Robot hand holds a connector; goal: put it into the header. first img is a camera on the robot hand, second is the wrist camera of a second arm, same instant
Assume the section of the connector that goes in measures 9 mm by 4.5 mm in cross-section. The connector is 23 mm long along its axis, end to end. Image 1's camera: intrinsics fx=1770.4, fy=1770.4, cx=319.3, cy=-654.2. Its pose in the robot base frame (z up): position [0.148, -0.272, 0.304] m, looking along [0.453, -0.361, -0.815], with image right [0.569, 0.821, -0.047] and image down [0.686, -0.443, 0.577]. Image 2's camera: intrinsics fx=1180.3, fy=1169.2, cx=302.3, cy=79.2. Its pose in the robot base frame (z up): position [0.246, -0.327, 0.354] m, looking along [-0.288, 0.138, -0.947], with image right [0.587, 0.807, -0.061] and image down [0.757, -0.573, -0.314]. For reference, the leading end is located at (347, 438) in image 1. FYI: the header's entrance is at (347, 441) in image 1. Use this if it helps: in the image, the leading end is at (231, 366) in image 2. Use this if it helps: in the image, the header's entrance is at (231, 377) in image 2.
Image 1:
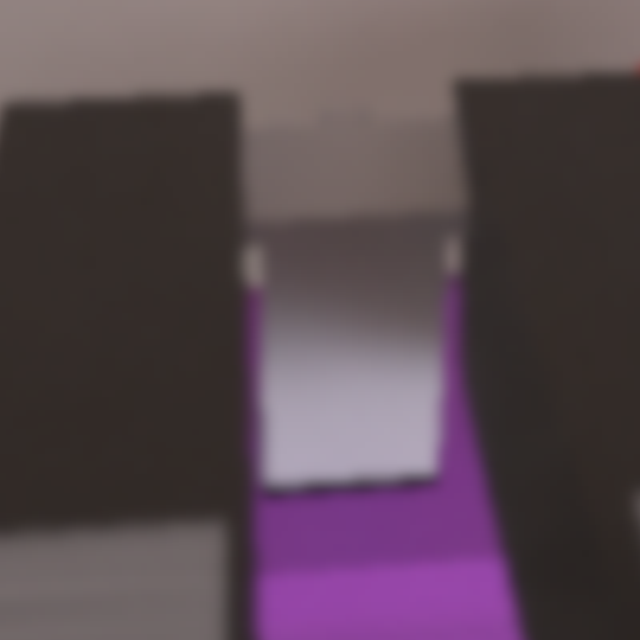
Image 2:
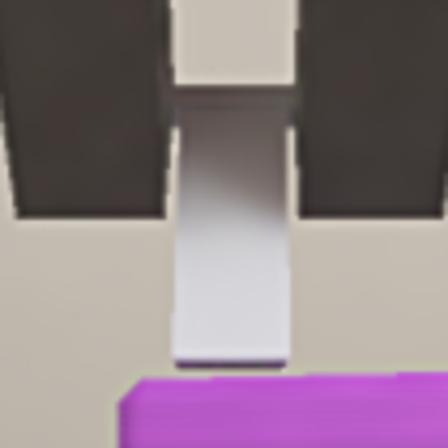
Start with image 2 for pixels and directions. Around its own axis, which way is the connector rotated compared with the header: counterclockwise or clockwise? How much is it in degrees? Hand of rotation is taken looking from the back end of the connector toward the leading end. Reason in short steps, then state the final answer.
Across its leading end, its midline runs from (174, 366) to (289, 365)
Matched to the header, that would run from (174, 366) to (289, 365)
So it's rolled about 0°
=> 0°

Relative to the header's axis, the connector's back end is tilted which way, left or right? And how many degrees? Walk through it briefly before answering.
Leading end at (231, 366)
20 mm back along its center line: (233, 130)
If it were straight, that would be at (229, 118)
The difference has a component of 3.4 px right
At about 11.95 px/mm, that's 3.4 / 11.95 = 0.3 mm
Its back end leans asin(0.3 / 20) = 1° that way, so its leading end points left
=> Right, 1°

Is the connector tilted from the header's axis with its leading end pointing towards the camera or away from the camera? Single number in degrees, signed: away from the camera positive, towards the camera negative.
-9

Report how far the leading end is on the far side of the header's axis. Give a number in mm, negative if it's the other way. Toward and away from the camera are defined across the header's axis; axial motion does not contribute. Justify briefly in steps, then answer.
Image 2: leading end at (231, 366), header at (231, 377)
Image 1: leading end at (347, 438), header at (347, 441)
Let g be the gap along the axis, d the offset away from image 2's camera, and s the offset to the right in image 2
s ≈ 0.0 mm
In image 2 it looks 0.8 mm out along the axis: 1.0 g = 0.8
In image 1 it looks 0.2 mm out along the axis: 0.32 g + 0.94 d + 0.1 s = 0.2
Solving: g = 0.8 mm, d = -0.1 mm
=> -0.1
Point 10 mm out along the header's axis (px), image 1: (348, 366)
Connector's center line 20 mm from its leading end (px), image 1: (352, 208)
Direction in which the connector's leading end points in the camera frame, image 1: [0.00, 0.87, 0.50]
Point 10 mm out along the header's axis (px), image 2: (230, 249)
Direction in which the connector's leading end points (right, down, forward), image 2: [0.02, 0.91, -0.40]
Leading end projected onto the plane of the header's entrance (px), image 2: (231, 377)
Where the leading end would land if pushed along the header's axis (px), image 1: (347, 444)

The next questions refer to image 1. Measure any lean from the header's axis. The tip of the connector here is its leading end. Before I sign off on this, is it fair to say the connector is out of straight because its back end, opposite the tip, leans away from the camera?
Yes
